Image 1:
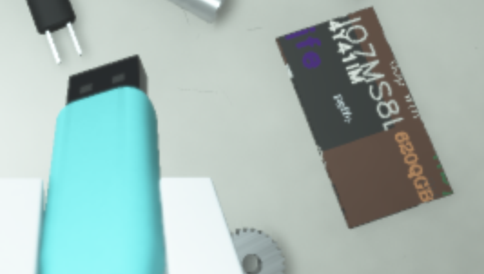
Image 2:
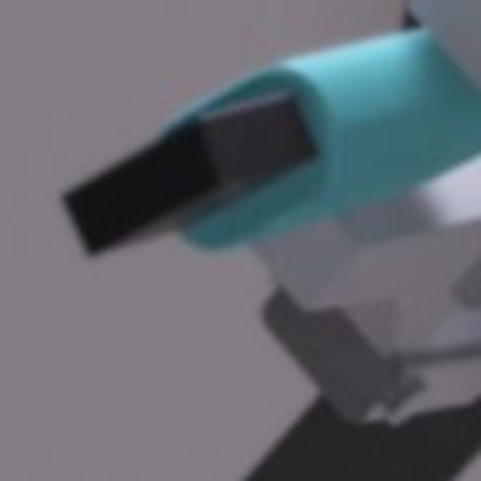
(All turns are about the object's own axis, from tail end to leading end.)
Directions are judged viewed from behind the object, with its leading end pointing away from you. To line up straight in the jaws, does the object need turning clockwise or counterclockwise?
Clockwise
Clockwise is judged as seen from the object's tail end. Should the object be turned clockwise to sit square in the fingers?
Yes
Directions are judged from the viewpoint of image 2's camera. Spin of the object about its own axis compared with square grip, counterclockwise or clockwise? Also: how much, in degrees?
Clockwise, 20.3 degrees
